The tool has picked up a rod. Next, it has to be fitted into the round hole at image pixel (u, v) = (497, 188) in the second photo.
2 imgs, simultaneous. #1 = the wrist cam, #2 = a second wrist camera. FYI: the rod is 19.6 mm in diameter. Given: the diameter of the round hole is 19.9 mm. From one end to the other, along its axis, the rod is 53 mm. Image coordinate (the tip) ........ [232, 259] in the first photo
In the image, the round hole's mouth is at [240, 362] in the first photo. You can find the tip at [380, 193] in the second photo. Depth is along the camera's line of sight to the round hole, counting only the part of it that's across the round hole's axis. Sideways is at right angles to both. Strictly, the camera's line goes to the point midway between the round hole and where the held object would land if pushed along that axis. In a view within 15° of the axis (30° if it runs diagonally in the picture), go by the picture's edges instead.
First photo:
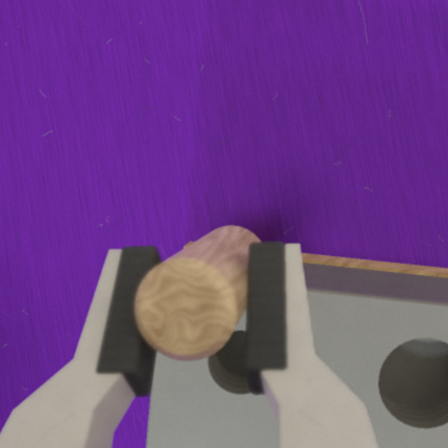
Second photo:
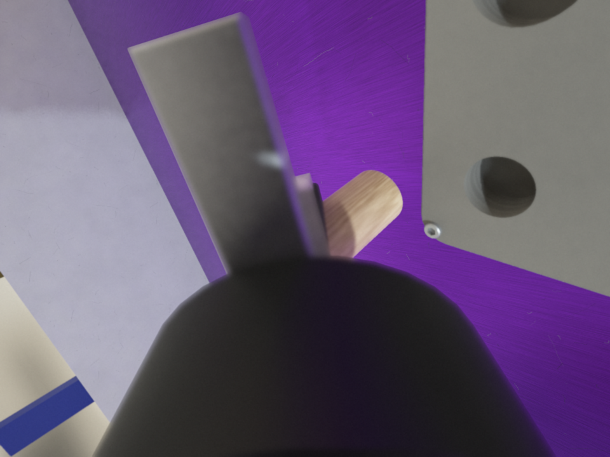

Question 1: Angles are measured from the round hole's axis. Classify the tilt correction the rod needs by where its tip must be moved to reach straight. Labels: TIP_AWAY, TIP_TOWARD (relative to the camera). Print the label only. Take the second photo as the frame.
TIP_AWAY
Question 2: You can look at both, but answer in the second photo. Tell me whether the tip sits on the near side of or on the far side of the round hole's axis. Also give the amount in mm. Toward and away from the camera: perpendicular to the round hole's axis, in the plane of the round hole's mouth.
24.8 mm to the far side
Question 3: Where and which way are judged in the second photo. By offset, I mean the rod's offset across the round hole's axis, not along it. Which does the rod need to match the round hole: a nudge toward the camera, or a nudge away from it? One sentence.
It needs a nudge toward the camera.
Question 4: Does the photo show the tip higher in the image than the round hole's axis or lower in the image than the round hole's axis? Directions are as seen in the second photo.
Higher
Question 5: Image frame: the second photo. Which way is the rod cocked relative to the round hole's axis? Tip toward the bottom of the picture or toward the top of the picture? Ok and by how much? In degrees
2° up
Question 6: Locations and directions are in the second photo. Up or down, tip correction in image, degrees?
Down 2°
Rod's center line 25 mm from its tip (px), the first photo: [214, 279]
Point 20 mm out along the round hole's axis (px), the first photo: [233, 389]
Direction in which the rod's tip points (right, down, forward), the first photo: [0.10, -0.05, 0.99]
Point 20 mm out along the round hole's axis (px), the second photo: [468, 218]
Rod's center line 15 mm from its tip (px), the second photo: [354, 215]
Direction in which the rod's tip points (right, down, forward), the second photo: [0.68, -0.53, 0.51]
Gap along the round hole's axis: 12.0 mm
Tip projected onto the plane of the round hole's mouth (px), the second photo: [398, 179]
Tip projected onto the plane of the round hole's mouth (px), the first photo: [237, 252]
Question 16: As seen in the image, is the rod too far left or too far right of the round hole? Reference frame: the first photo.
Too far left
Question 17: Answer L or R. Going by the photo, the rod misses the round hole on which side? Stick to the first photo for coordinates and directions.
L
